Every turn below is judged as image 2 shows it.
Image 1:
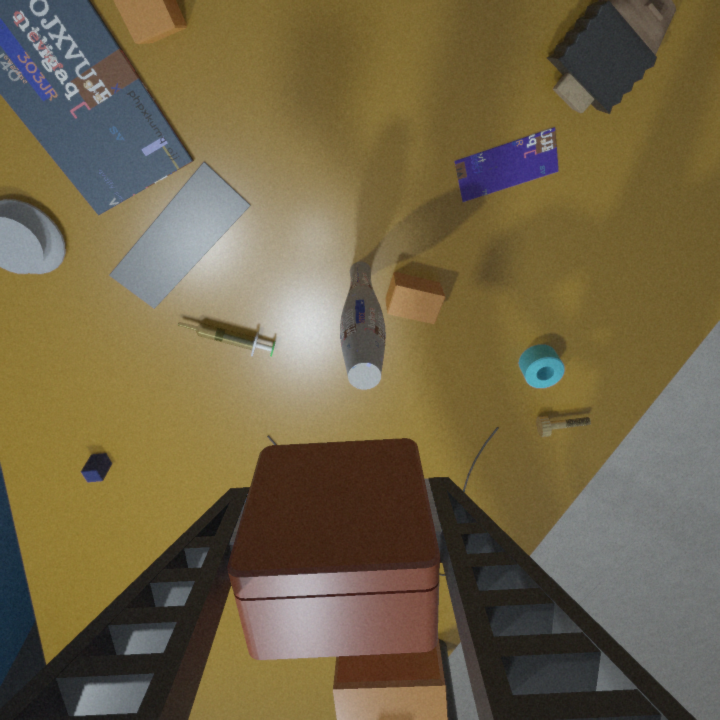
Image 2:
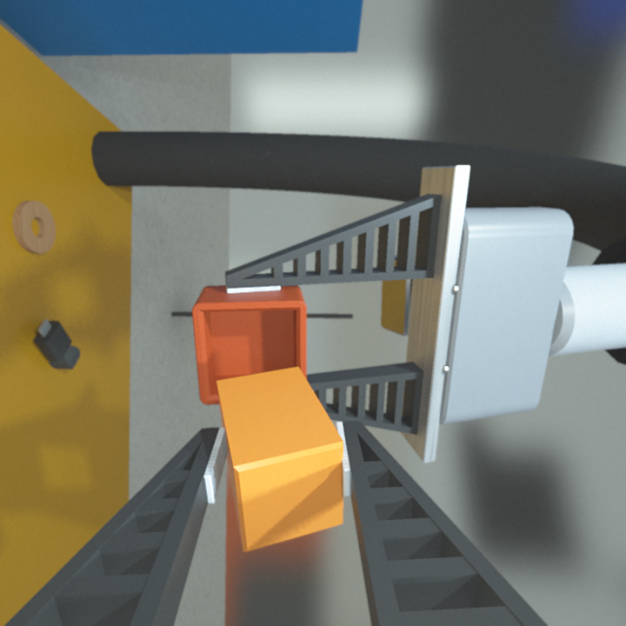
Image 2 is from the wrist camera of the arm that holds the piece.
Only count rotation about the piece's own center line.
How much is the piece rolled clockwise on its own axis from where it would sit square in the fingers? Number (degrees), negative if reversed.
1
